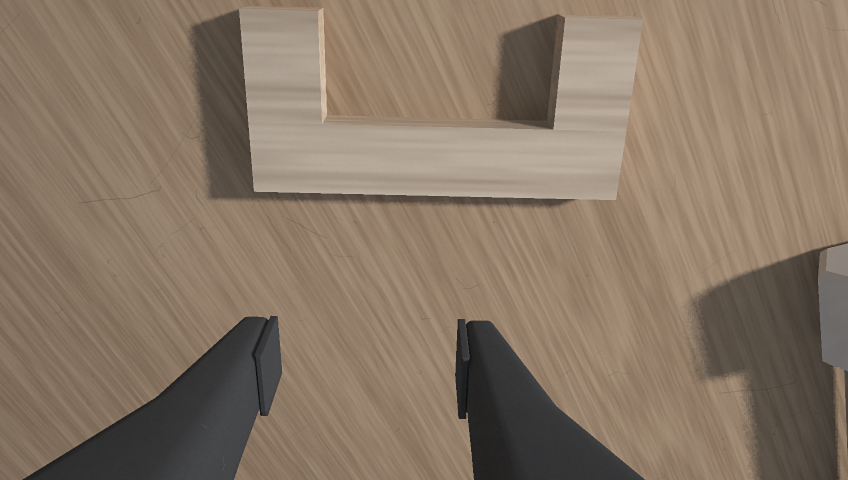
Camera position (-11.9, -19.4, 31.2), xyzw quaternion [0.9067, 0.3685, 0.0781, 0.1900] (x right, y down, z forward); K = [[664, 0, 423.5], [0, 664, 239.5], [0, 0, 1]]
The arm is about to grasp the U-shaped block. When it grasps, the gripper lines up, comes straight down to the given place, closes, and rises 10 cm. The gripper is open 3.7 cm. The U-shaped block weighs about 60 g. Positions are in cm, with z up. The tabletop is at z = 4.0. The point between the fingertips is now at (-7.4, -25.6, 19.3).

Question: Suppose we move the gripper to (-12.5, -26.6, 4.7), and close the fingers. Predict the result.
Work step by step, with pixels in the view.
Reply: Open fingertips: (237, 78) and (331, 80)
Their height above the table: 0.7 cm
Way in: clear.
The fingers overlap it by 0.8 cm from their tips.
Width at the pads: 2.8 cm
Once gripped, the pads press on it head-on.
Weight: about 60 g
Center of mass: (437, 126), 6.2 cm horizontally from the middle of where it's gripped
The pads can hold that.
Answer: It's held firmly, and lifts cleanly.
